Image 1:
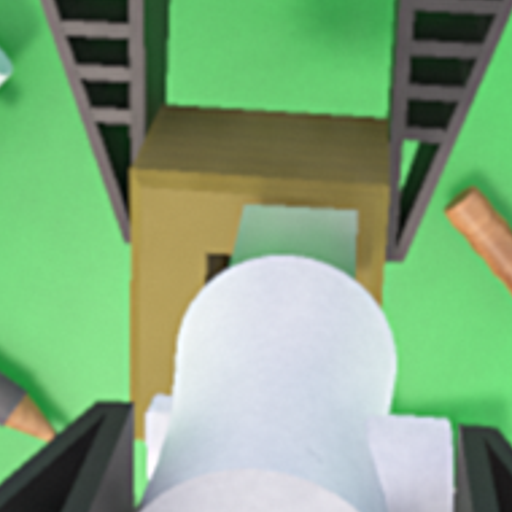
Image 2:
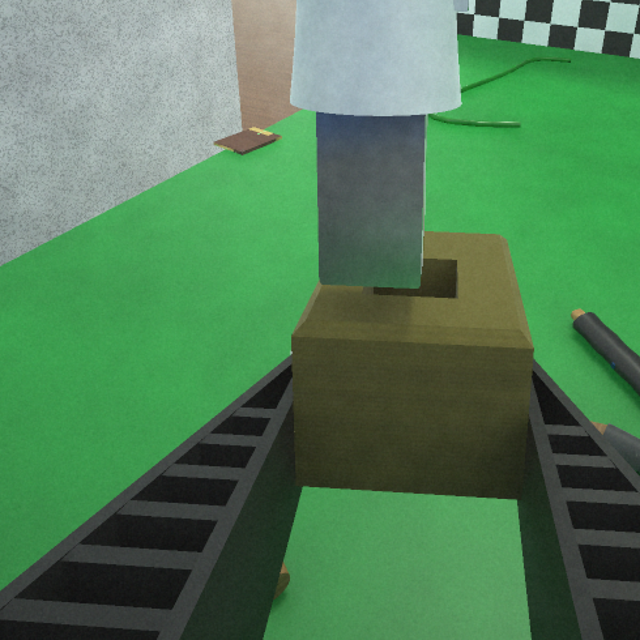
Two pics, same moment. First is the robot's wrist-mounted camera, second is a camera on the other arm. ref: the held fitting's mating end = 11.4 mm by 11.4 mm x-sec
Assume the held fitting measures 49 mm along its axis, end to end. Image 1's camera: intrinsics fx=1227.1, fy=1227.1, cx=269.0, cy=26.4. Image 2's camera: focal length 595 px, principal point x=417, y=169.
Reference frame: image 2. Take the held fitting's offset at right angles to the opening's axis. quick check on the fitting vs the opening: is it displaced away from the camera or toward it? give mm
toward the camera, 8.8 mm
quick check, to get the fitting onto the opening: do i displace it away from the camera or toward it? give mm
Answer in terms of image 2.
away from the camera, 8.8 mm
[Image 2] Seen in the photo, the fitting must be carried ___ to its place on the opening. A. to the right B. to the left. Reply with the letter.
A
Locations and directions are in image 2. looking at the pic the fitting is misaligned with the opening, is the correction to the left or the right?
to the right
